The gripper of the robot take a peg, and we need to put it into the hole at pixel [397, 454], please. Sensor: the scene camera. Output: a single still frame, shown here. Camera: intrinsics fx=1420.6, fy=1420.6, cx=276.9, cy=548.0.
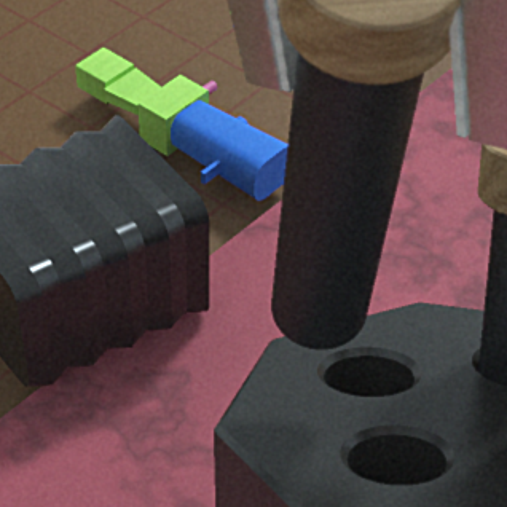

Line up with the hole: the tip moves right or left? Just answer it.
Right
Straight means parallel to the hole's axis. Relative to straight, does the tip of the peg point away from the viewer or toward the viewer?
away
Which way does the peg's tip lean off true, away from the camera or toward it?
Away
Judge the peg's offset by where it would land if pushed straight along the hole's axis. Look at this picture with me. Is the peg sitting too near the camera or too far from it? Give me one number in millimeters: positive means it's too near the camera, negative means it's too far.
-17.7 mm
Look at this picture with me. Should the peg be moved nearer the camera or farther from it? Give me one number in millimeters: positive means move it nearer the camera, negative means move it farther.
+17.7 mm
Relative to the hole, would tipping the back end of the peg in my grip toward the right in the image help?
No
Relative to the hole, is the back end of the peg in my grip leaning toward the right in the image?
Yes
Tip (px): (319, 306)
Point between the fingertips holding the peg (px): (393, 96)
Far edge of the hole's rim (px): (397, 428)
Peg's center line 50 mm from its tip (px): (347, 140)
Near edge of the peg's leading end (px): (314, 349)
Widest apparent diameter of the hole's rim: 100 px
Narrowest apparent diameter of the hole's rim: 53 px
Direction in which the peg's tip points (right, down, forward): [-0.06, 0.34, 0.94]
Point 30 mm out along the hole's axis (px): (406, 303)
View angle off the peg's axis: 30°
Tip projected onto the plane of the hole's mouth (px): (317, 402)
